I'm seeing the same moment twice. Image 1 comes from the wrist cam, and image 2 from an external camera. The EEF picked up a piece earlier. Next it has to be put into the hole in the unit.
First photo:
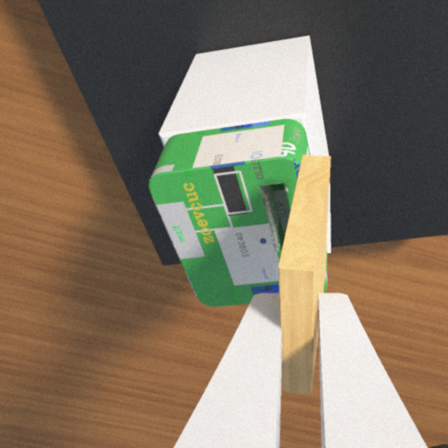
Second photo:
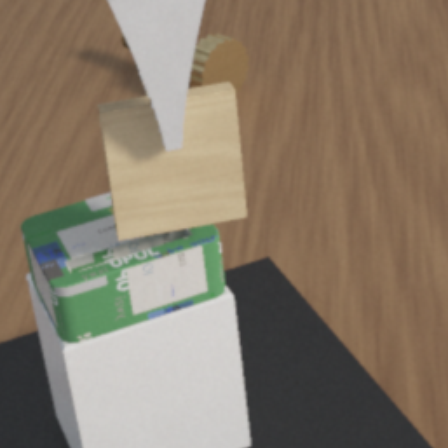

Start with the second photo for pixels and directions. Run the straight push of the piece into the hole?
No. Swing the piece's back end 5 degrees toward the camera, pivoting on its leading end. Turn it 10 degrees counterclockwise, as seen from its back end. Shift the piece 0.0171 m left and 0.0075 m away from the camera. Then slide it straight in.
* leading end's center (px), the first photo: [315, 218]
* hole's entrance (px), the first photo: [284, 238]
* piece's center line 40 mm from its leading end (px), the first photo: [297, 331]
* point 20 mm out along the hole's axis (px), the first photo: [280, 285]
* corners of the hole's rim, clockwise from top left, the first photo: [258, 186], [283, 183], [306, 282], [285, 284]
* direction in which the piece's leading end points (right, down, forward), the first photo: [0.11, -0.64, 0.76]
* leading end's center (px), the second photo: [181, 224]
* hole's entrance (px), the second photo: [128, 247]
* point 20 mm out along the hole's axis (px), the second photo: [119, 193]
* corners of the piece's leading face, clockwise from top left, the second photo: [115, 230], [241, 207], [247, 217], [118, 240]
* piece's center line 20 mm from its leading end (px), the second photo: [174, 164]
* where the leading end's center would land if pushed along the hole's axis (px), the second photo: [185, 252]
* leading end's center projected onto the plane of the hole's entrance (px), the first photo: [315, 195]
